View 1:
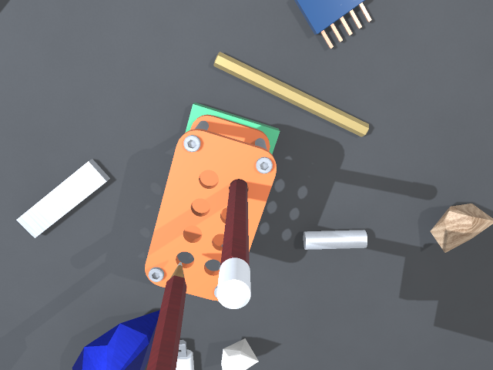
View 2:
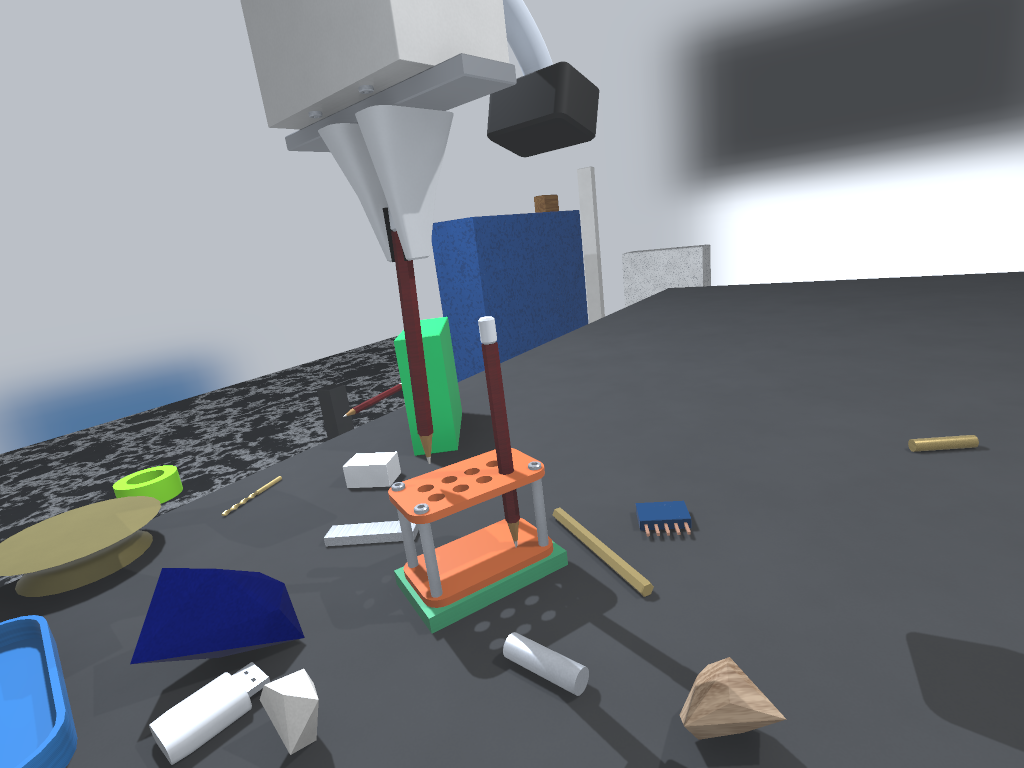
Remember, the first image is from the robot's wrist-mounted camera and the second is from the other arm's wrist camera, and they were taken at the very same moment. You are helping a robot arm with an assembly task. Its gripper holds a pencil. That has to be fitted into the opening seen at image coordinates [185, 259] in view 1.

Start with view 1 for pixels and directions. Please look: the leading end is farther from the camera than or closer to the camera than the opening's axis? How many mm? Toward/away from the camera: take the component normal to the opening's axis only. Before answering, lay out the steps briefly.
View 1: leading end at (180, 262), opening at (185, 259)
View 2: leading end at (429, 463), opening at (425, 488)
Let g be the gap along the axis, d the offset away from view 1's camera, and s the offset to the right in view 1
s ≈ -1.3 mm
In view 1 it looks 1.4 mm out along the axis: 0.49 g + 0.87 d + 0.01 s = 1.4
In view 2 it looks 10.5 mm out along the axis: 0.91 g - 0.13 d - 0.4 s = 10.5
Solving: g = 10.4 mm, d = -4.2 mm
Answer: 4.2 mm closer

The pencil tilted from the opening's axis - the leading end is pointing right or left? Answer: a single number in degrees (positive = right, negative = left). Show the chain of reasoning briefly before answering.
Leading end at (180, 262)
50 mm back along its center line: (163, 356)
If it were straight, that would be at (150, 357)
The difference has a component of 12.5 px right
At about 3.86 px/mm, that's 12.5 / 3.86 = 3.2 mm
Its tail end leans asin(3.2 / 50) = 4° that way, so its leading end points left
Answer: -4

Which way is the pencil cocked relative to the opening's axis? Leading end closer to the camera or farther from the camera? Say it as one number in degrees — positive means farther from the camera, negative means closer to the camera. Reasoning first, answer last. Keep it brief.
Leading end at (180, 262)
50 mm back along its center line: (163, 356)
If it were straight, that would be at (150, 357)
The difference has a component of 3.6 px closer to the camera
At about 3.14 px/mm, that's 3.6 / 3.14 = 1.1 mm
Its tail end leans asin(1.1 / 50) = 1° that way, so its leading end points farther from the camera
Answer: 1
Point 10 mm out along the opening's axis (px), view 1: (181, 272)
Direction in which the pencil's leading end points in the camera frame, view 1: [-0.07, -0.30, 0.95]
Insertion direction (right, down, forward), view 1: [0.00, -0.30, 0.95]
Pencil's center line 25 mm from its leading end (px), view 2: (423, 412)
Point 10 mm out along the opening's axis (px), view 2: (422, 468)
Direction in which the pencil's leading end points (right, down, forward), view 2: [0.07, 0.95, 0.31]
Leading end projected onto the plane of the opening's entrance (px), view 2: (433, 484)
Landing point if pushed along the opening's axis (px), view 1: (184, 250)

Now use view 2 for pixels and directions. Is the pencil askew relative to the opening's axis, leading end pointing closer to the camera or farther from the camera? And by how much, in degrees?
3° farther
